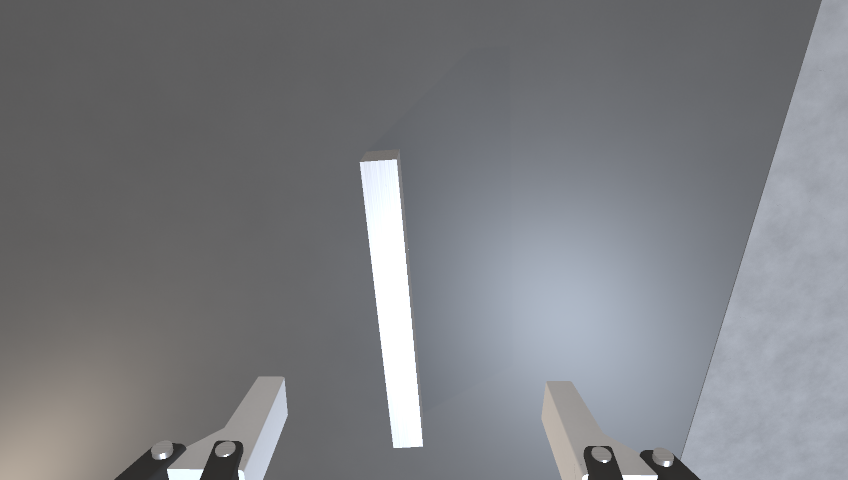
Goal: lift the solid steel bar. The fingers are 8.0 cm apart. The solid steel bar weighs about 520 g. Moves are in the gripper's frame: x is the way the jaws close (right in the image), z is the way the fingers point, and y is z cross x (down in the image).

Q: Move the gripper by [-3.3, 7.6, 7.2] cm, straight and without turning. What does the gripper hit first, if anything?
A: Nothing

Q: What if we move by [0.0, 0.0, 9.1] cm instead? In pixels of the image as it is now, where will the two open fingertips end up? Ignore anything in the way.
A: [335, 275] and [499, 278]

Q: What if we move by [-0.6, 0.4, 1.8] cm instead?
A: [284, 372] and [514, 376]

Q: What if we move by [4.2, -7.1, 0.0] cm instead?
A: [425, 174] and [729, 180]

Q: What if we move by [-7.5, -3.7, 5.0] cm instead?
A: [114, 227] and [326, 231]
